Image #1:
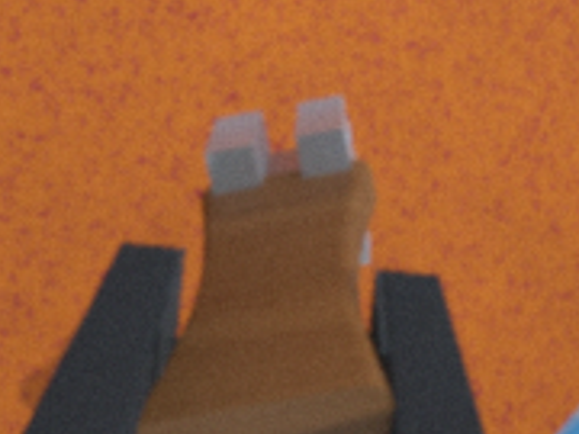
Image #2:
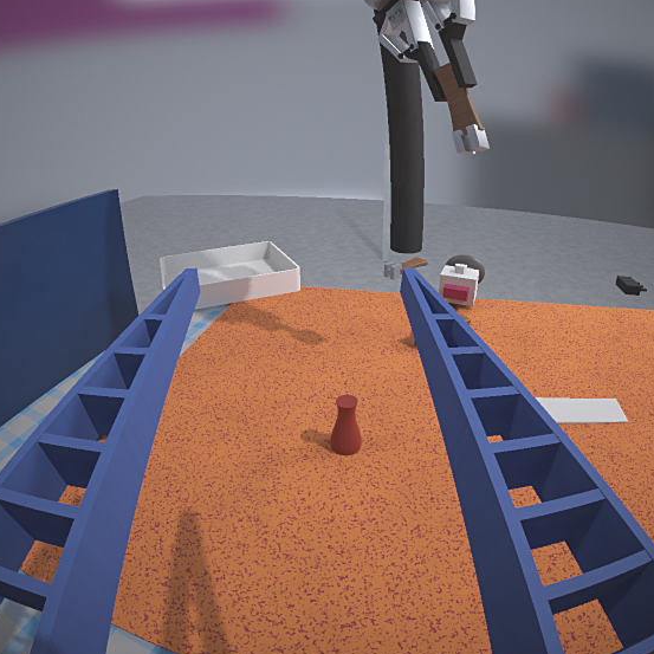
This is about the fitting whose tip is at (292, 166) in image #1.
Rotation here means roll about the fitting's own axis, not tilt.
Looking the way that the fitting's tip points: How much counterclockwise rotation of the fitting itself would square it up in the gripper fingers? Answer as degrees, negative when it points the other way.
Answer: -17
